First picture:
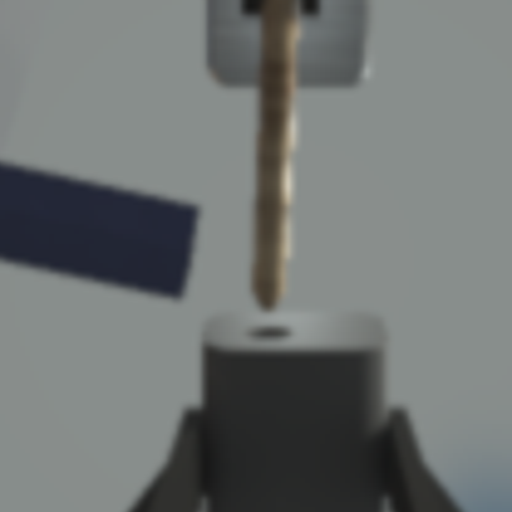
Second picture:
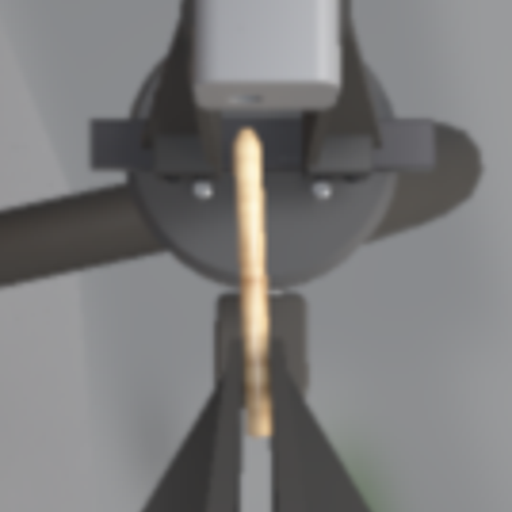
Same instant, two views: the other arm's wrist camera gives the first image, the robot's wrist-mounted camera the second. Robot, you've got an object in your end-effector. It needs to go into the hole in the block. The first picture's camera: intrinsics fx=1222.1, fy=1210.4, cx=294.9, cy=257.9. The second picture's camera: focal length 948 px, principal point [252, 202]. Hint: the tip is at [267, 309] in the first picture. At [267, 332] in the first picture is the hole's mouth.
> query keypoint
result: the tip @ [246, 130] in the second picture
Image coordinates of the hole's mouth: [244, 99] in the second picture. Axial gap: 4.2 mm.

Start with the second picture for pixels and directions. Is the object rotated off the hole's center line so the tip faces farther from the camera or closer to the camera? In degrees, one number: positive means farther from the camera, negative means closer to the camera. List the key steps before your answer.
If it were straight, the object would be seen about 77° from end-on
It's seen about 81° from end-on
Its tail end leans 81 - 77 = 4° farther from the camera, so its tip points closer to the camera
Final answer: -4
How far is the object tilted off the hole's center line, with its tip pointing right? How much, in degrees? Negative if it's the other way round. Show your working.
Tip at [246, 130]
50 mm back along its center line: [259, 432]
If it were straight, that would be at [245, 435]
The difference has a component of 14.0 px right
At about 6.18 px/mm, that's 14.0 / 6.18 = 2.3 mm
Its tail end leans asin(2.3 / 50) = 3° that way, so its tip points left
Final answer: -3
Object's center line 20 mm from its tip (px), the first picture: [274, 145]
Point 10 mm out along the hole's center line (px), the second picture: [244, 159]
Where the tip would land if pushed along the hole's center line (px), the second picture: [246, 106]
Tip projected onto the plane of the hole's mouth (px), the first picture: [267, 342]
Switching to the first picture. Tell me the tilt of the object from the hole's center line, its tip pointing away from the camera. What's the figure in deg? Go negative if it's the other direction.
4
